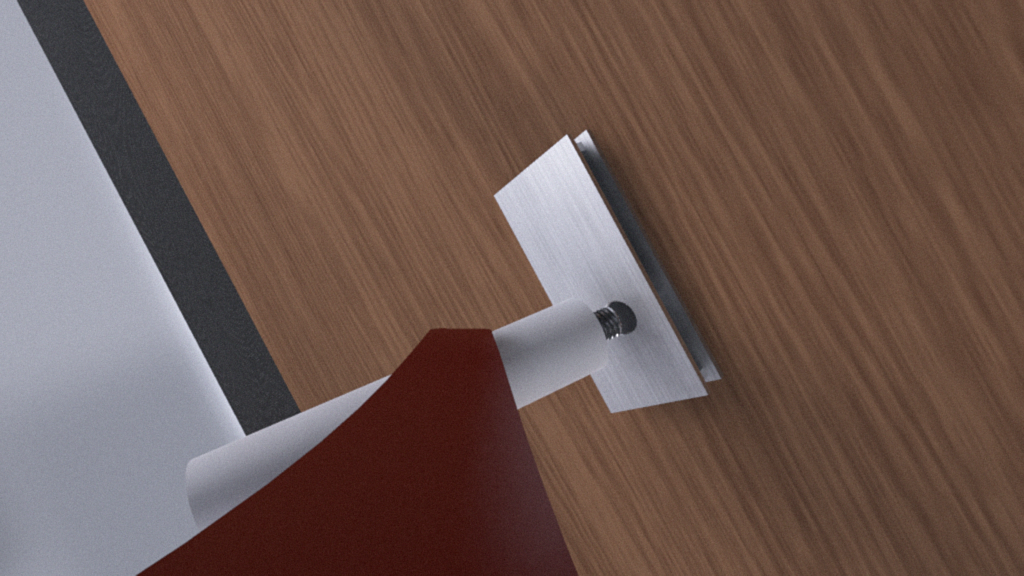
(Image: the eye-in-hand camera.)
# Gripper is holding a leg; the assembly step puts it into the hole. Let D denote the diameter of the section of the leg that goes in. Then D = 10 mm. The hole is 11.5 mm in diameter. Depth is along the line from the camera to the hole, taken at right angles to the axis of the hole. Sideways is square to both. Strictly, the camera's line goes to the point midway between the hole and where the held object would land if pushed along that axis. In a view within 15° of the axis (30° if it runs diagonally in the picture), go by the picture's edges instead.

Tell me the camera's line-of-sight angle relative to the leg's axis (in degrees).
61

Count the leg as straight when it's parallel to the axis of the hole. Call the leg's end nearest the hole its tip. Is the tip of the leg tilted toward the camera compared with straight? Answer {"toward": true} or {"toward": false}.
{"toward": true}

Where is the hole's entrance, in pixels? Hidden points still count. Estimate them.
(619, 318)

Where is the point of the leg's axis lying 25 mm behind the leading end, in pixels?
(543, 352)

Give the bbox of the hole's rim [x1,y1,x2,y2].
[604, 301, 635, 334]

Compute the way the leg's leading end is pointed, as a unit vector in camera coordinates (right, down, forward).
[0.88, -0.35, 0.34]

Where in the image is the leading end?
(612, 320)

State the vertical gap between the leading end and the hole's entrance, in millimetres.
5.7

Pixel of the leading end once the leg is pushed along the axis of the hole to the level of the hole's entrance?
(621, 313)

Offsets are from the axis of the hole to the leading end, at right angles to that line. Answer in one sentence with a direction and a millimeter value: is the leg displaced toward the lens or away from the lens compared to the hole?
It is displaced 1.8 mm toward the lens.

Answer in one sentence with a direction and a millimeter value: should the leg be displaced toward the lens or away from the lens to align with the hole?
It should be displaced 1.8 mm away from the lens.

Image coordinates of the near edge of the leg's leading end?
(618, 315)

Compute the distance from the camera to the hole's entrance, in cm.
16.3 cm

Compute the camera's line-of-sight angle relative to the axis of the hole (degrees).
40

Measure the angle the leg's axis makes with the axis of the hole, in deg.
23
